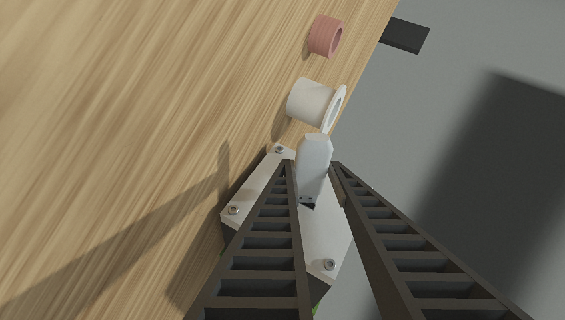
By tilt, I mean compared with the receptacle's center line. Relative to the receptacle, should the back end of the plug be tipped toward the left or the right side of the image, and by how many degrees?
Toward the right side, 2 degrees
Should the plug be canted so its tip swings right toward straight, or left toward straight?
Left
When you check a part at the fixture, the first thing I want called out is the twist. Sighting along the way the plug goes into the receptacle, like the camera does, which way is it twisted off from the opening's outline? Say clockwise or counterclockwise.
counterclockwise
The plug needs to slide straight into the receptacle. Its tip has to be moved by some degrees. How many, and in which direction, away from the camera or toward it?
7 degrees, away from the camera.
